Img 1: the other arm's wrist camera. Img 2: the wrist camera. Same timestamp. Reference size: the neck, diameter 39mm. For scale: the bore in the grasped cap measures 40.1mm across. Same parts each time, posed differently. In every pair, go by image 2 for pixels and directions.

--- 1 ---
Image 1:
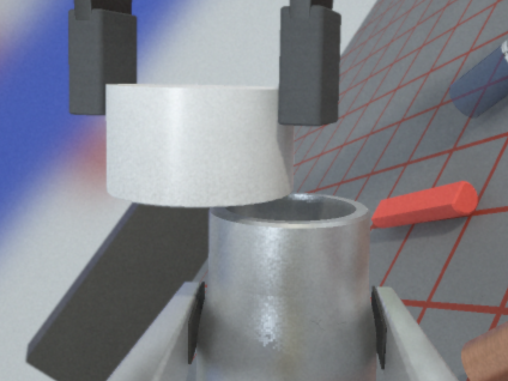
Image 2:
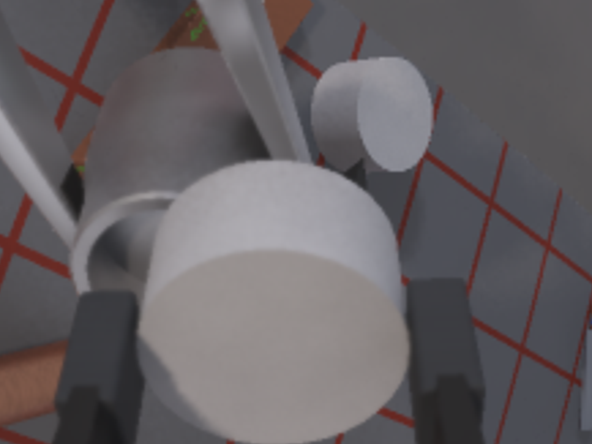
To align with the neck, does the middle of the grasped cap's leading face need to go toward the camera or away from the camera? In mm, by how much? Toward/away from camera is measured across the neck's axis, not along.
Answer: 9.4 mm away

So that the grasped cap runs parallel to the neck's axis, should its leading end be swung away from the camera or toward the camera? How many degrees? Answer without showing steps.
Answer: 0 deg

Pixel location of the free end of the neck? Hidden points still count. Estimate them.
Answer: [168, 277]

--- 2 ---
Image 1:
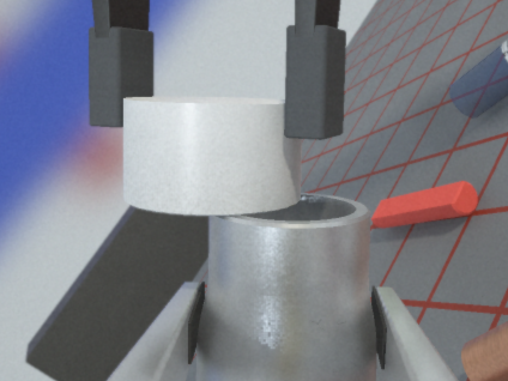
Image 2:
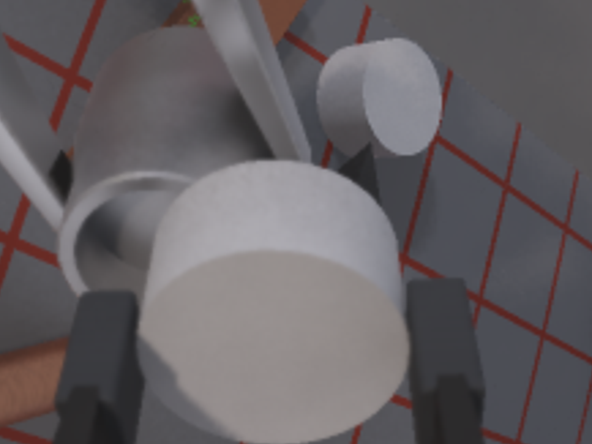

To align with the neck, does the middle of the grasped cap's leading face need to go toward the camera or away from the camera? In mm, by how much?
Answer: 3.0 mm away

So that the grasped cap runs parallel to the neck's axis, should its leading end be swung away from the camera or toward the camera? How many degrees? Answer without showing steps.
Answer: 0 deg

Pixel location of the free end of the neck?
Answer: [159, 261]

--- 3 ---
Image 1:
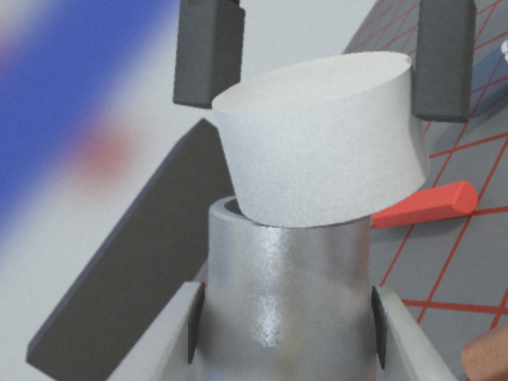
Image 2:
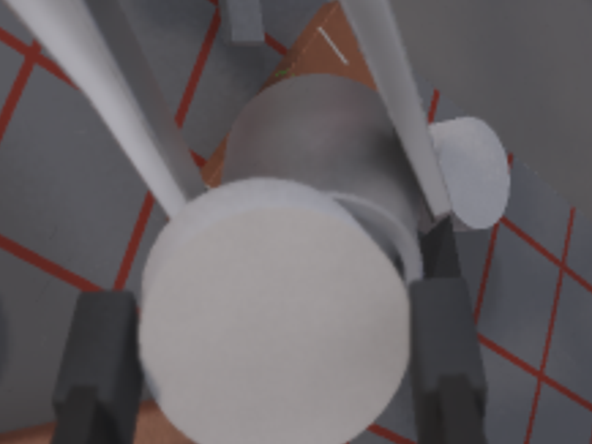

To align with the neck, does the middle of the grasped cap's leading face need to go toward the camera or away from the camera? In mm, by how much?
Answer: 1.6 mm away

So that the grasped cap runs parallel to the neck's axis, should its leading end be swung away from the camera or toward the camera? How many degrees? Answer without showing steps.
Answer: 17 deg toward

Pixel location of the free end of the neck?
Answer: [322, 282]
